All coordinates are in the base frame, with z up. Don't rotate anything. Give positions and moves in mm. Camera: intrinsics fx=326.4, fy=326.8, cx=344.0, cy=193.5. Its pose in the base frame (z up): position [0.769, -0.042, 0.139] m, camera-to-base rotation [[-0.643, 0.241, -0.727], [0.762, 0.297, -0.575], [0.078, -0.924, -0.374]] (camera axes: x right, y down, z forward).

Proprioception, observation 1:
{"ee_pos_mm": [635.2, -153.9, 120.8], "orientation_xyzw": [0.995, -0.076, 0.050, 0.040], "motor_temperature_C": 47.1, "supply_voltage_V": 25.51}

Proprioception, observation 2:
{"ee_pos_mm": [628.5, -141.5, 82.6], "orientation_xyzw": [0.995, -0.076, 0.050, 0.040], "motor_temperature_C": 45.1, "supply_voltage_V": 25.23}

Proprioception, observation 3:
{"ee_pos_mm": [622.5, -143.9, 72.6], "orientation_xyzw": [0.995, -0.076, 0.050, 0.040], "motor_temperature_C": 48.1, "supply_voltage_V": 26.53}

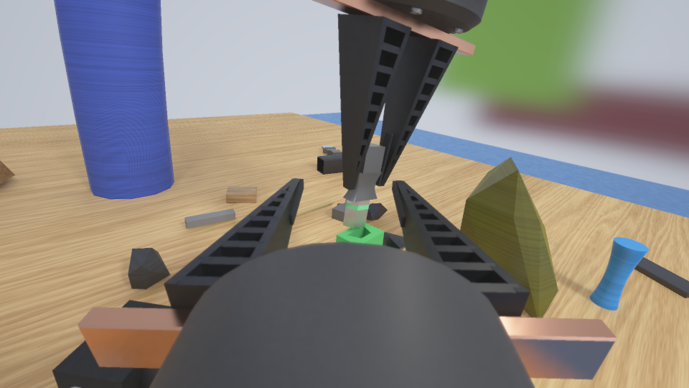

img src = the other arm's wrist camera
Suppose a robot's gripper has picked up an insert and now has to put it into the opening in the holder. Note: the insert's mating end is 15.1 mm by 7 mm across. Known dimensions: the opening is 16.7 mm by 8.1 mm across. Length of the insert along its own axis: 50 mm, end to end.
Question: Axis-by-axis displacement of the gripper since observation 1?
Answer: [-12.7, 10.0, -48.2]

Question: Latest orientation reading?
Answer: [0.995, -0.076, 0.050, 0.040]

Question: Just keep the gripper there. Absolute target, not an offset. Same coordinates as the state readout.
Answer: [622.5, -143.9, 72.6]
